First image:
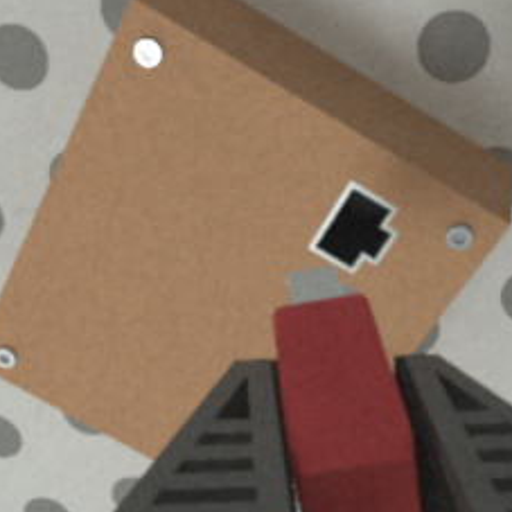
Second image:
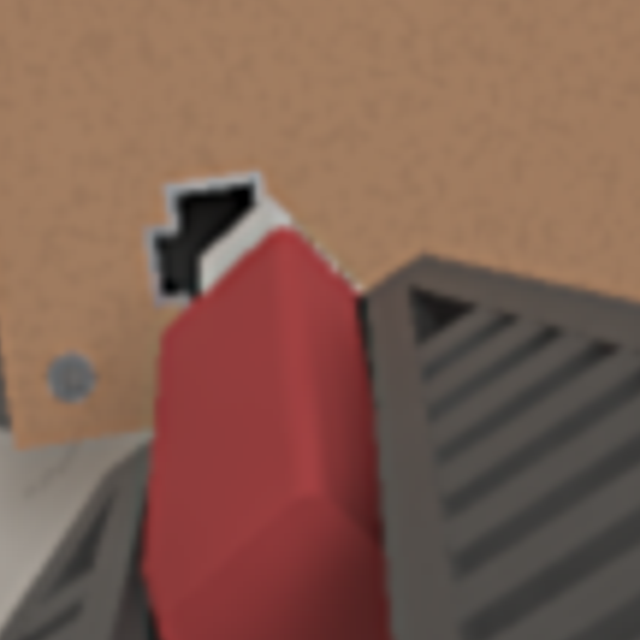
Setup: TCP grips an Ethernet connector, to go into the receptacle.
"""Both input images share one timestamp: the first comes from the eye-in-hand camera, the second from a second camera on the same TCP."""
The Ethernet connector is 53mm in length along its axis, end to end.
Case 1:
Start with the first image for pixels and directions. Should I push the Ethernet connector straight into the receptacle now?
No. Swing the Ethernet connector's tail end 11° to the left and 10° further from the camera, pivoting on its tip. Turn it 38° clockwise, as seen from its tail end. Shift the Ethernet connector 2 mm to the right. Then slide it straight in.
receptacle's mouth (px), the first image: (352, 228)
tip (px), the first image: (316, 307)
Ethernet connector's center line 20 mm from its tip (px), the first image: (330, 372)
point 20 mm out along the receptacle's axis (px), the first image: (334, 290)
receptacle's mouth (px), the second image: (223, 256)
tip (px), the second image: (291, 282)
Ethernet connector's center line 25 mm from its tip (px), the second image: (306, 416)
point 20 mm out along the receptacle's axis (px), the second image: (255, 277)
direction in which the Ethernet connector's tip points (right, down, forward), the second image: [0.00, -0.33, 0.94]
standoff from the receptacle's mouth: 27 mm
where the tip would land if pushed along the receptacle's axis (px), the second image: (243, 253)
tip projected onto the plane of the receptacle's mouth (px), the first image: (342, 223)
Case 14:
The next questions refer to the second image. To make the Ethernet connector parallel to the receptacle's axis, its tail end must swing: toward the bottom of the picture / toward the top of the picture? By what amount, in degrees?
14° up
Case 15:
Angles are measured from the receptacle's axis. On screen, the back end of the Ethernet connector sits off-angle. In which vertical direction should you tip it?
Up
